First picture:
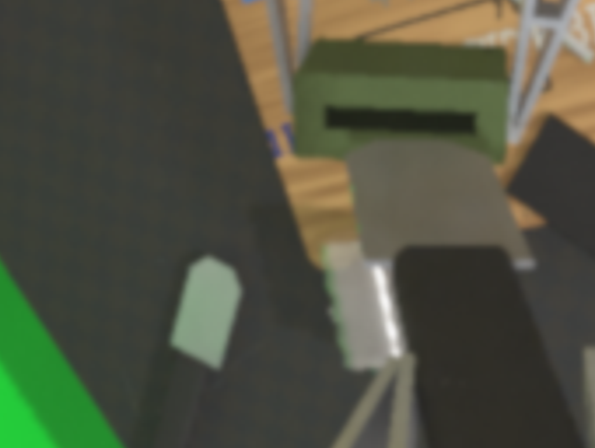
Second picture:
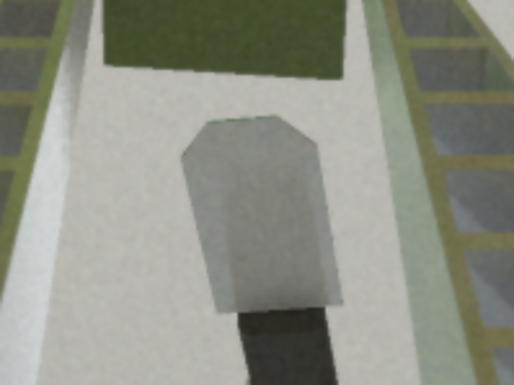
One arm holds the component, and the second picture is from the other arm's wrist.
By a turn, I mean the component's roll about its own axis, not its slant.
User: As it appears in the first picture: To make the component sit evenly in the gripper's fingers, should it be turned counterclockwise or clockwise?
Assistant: Counterclockwise
